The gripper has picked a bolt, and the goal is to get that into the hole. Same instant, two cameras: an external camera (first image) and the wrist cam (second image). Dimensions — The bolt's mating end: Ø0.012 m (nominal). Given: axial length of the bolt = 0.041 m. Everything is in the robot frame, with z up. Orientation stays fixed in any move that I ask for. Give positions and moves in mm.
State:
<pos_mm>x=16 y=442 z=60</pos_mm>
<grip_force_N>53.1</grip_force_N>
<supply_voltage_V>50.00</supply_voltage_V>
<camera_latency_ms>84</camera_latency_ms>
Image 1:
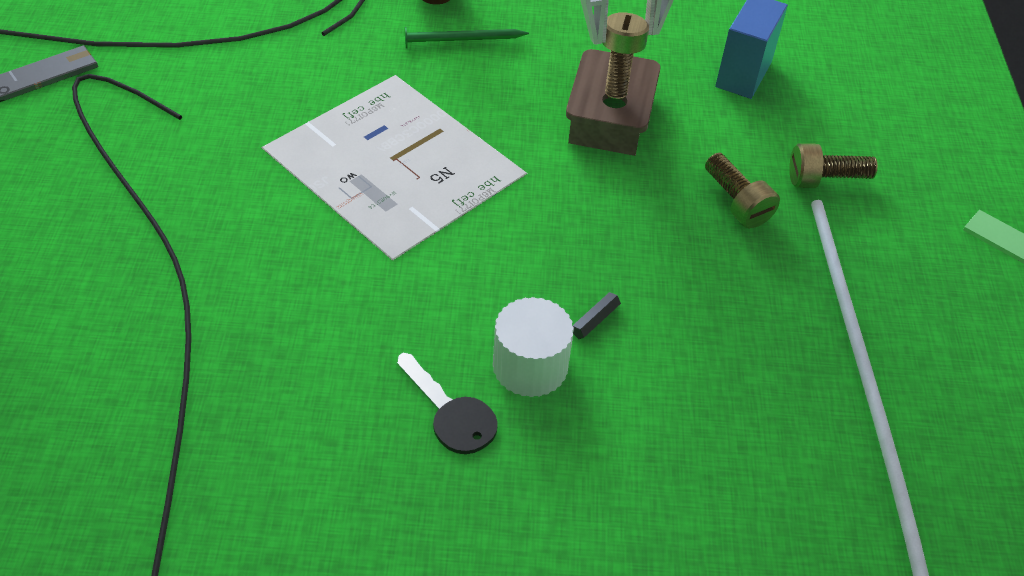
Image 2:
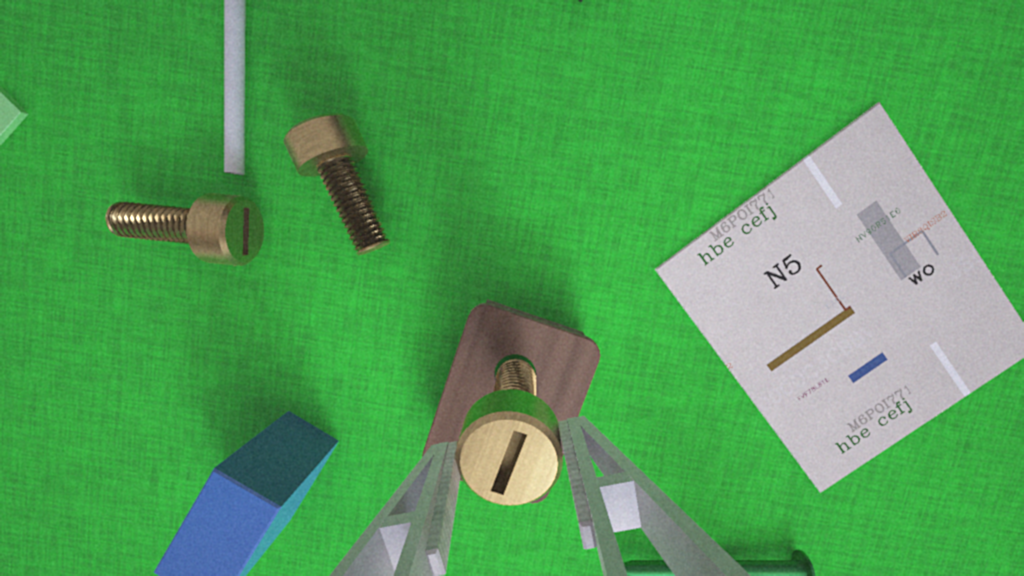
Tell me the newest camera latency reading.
84 ms
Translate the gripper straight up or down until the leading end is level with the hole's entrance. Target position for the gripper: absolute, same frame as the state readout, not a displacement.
x=16 y=442 z=54
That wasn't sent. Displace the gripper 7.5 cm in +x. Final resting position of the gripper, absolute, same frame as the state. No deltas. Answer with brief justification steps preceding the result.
Now at x=16 y=442 z=60
Move by x=75 y=0 z=0
x: 16 + 75 = 91
y: 442 + 0 = 442
z: 60 + 0 = 60
=> x=91 y=442 z=60
